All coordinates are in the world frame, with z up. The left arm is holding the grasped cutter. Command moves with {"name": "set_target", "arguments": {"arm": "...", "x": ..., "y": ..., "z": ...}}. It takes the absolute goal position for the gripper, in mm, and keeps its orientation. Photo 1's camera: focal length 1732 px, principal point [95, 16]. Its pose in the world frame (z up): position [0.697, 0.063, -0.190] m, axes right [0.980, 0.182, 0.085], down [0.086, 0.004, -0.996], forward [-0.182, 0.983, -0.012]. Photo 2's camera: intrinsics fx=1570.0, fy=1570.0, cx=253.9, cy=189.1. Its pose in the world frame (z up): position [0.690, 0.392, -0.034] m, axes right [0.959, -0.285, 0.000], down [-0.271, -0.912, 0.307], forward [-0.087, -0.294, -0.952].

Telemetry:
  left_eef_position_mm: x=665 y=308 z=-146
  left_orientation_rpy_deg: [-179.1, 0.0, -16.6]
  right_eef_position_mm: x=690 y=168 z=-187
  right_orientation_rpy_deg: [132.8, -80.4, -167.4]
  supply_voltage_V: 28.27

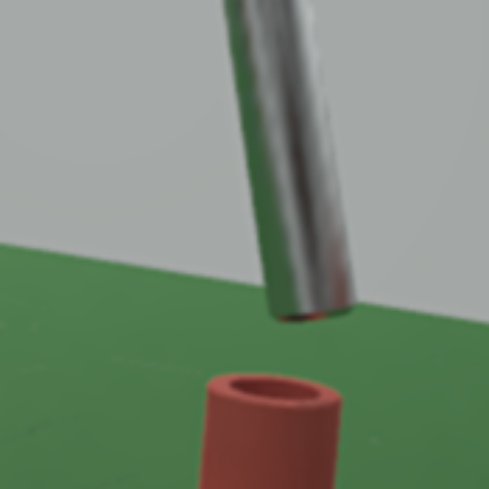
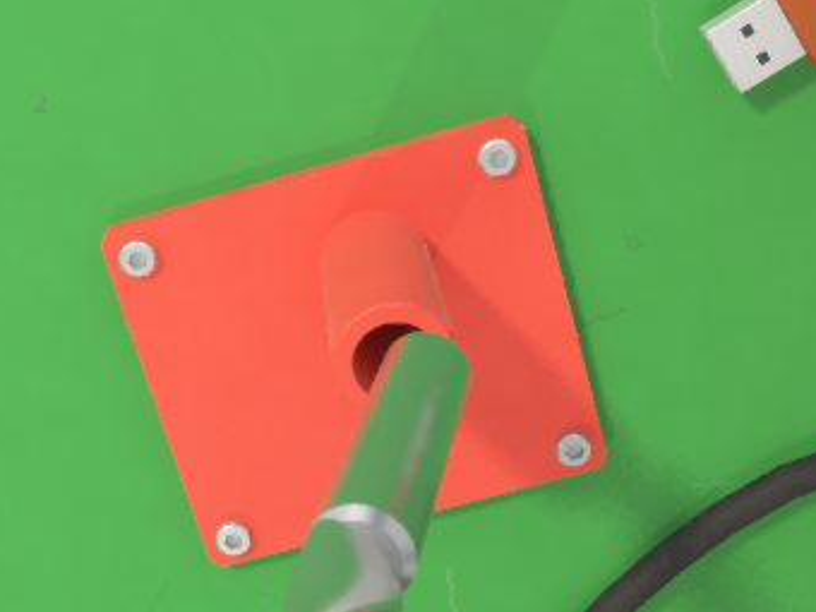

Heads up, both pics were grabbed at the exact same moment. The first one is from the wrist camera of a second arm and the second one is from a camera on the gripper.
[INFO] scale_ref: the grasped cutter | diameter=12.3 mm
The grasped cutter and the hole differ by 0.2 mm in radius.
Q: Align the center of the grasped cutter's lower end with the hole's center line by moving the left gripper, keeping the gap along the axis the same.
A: {"name": "set_target", "arguments": {"arm": "left", "x": 661, "y": 306, "z": -146}}

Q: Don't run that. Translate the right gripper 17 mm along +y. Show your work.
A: Now at x=690 y=168 z=-187
Move by x=0 y=17 z=0
x: 690 + 0 = 690
y: 168 + 17 = 185
z: -187 + 0 = -187
Final answer: {"name": "set_target", "arguments": {"arm": "right", "x": 690, "y": 185, "z": -187}}
